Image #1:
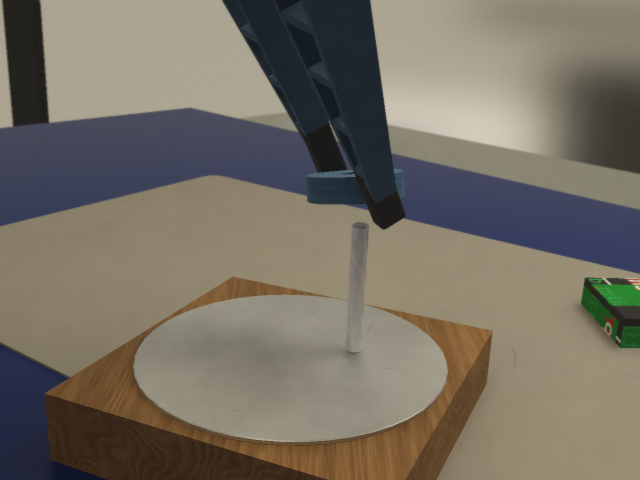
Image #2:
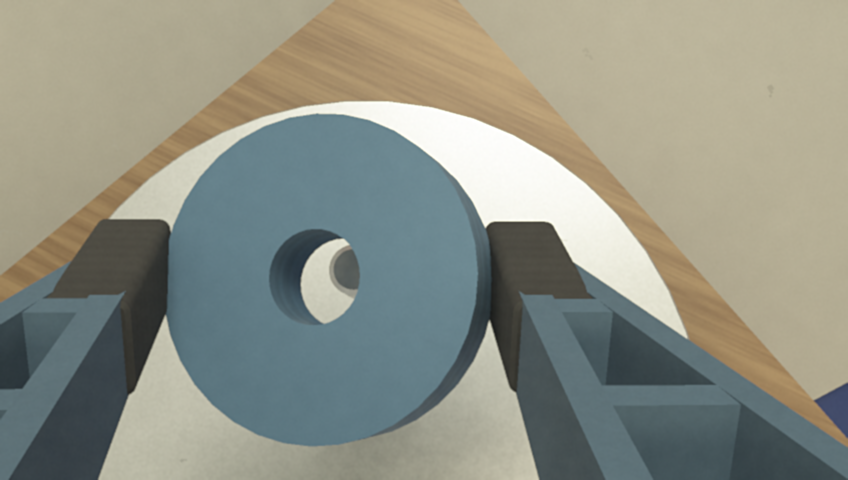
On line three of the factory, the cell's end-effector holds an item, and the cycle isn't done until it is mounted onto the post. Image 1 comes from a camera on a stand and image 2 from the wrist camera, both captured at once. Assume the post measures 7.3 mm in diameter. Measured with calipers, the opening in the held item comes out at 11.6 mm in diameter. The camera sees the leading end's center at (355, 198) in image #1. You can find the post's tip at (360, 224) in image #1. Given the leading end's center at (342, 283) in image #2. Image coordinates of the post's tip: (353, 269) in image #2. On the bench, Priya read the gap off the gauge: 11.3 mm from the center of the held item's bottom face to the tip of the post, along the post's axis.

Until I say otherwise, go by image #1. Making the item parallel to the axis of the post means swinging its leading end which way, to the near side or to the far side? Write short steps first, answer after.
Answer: If it were straight, the item would be seen about 75° from end-on
It's seen about 84° from end-on
Its back end leans 84 - 75 = 9° to the far side, so its leading end points to the near side
Answer: Far side

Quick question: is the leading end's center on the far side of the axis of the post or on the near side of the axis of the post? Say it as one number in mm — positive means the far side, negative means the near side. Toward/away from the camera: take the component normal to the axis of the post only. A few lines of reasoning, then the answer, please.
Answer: Leading end at (355, 198), post at (360, 224)
Gap along the axis ≈ 11.3 mm
Pushed straight on, it lands at (354, 224)
Its miss has a component of 1.1 px to the near side
Scale that way ≈ 0.72 px/mm
Offset = 1.1 / 0.72 = 1.5 mm
Answer: -1.5

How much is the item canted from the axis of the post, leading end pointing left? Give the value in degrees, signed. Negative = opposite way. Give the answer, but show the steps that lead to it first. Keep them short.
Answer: Leading end at (355, 198)
10 mm back along its center line: (354, 174)
If it were straight, that would be at (356, 175)
The difference has a component of 2.5 px left
At about 2.45 px/mm, that's 2.5 / 2.45 = 1.0 mm
Its back end leans asin(1.0 / 10) = 6° that way, so its leading end points right
Answer: -6

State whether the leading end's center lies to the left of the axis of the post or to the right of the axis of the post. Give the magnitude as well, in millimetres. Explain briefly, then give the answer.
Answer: Leading end at (355, 198), post at (360, 224)
Gap along the axis ≈ 11.3 mm
Pushed straight on, it lands at (354, 224)
Its miss has a component of 6.1 px left
Scale that way ≈ 2.41 px/mm
Offset = 6.1 / 2.41 = 2.5 mm
Answer: 2.5 mm left
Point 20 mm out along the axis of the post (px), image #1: (363, 177)
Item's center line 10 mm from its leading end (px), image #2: (315, 277)
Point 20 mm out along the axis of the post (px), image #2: (332, 252)
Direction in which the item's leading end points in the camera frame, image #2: [0.25, 0.11, 0.96]
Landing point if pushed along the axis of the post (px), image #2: (354, 290)
